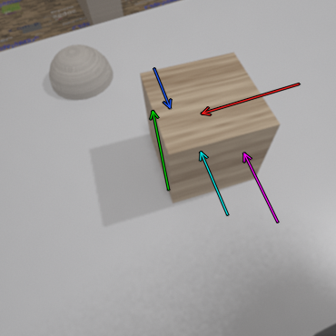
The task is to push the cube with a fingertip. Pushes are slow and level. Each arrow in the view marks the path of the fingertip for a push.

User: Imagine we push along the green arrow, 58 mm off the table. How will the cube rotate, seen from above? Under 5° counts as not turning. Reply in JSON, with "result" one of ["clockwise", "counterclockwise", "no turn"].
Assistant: {"result": "clockwise"}
